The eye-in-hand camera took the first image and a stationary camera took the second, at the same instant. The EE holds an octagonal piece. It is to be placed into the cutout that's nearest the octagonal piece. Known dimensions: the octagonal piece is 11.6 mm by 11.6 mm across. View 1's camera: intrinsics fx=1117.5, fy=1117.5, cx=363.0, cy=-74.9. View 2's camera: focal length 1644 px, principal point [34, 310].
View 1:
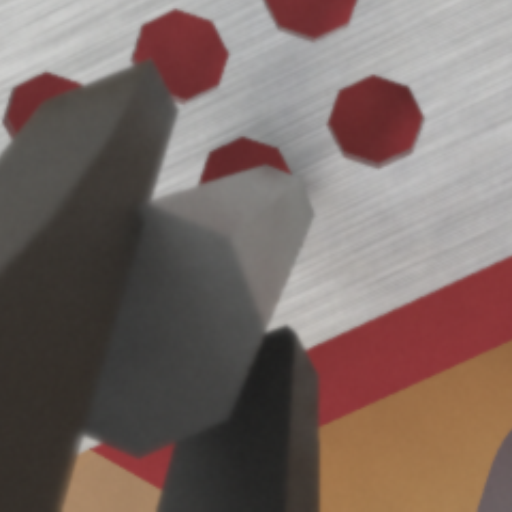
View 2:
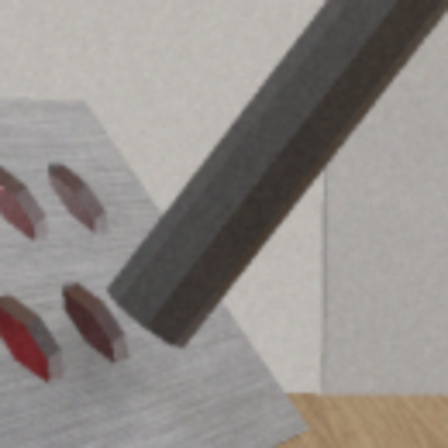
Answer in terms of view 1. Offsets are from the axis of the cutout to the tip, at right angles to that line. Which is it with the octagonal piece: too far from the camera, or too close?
Too far from the camera, 1.3 mm.

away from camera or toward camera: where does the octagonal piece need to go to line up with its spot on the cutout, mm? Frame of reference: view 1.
toward camera, 1.3 mm

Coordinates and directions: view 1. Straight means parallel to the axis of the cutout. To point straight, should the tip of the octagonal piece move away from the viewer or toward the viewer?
toward
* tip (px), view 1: [265, 214]
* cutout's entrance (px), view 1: [246, 183]
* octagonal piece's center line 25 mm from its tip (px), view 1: [248, 230]
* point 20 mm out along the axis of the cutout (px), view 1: [227, 247]
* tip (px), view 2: [145, 318]
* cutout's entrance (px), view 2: [95, 322]
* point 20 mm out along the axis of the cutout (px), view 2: [212, 231]
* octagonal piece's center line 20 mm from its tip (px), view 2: [240, 194]
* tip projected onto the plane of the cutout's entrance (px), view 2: [115, 341]
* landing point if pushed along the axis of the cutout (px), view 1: [269, 198]
